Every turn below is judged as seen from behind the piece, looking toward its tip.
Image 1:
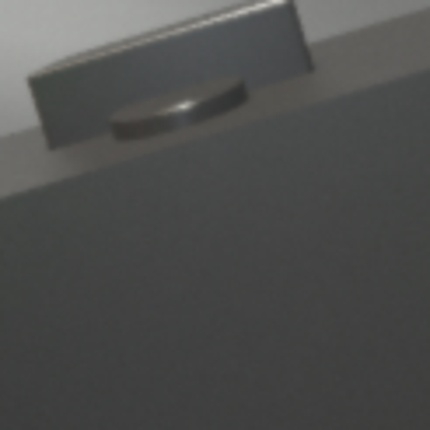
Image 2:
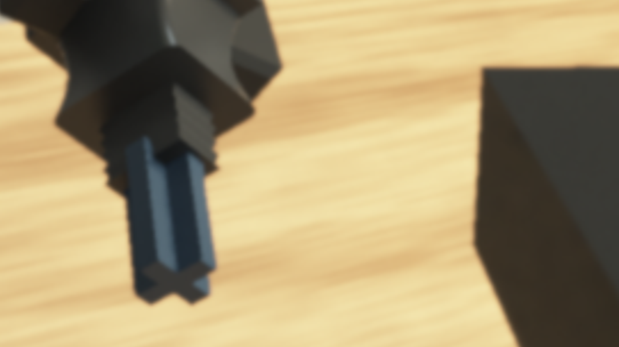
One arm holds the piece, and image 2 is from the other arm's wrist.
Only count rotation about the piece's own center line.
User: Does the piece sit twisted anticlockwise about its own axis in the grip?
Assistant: yes
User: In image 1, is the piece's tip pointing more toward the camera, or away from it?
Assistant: away
